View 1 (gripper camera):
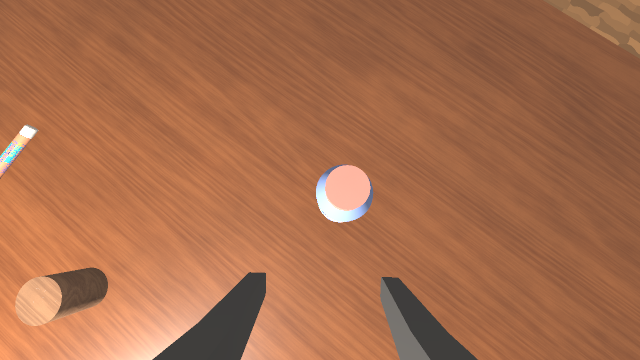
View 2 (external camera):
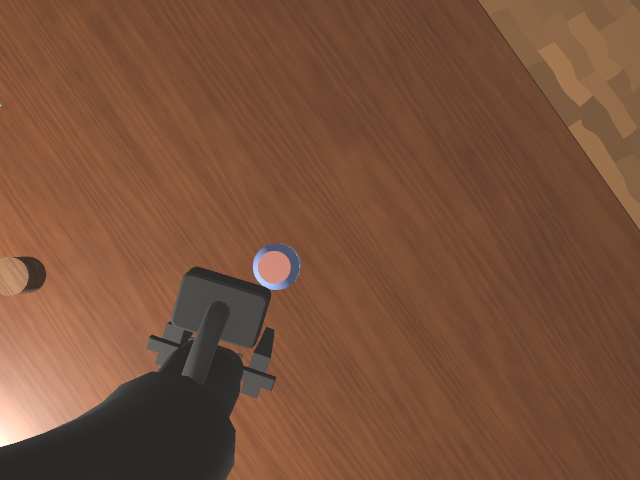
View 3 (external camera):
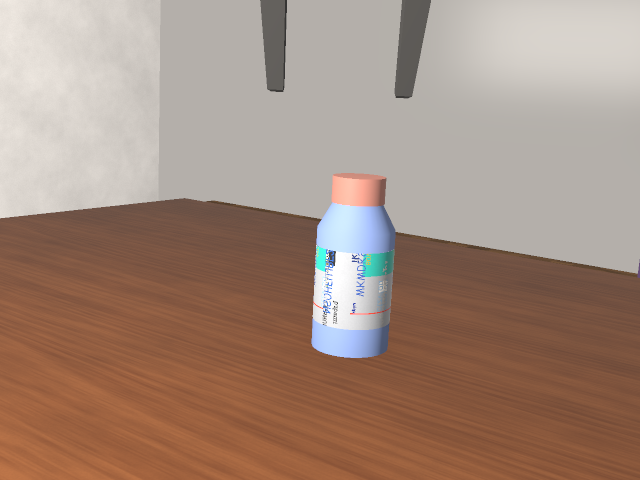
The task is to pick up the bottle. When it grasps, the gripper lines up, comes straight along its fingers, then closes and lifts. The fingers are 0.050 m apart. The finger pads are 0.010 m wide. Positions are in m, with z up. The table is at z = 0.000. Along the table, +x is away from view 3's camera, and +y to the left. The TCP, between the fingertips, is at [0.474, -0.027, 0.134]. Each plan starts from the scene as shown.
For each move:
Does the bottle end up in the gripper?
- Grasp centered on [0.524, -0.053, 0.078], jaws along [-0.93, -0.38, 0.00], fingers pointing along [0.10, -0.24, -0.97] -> Yes.
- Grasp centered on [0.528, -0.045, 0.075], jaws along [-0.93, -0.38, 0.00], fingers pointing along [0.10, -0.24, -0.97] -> Yes.
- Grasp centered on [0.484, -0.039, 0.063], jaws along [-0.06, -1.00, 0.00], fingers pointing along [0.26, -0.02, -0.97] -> No.
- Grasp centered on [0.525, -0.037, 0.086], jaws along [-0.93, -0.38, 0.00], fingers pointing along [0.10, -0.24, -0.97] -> Yes.
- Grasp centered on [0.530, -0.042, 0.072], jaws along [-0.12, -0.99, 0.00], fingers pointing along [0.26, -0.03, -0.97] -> Yes.
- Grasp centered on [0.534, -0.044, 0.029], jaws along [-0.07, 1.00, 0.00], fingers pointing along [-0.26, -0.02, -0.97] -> Yes.
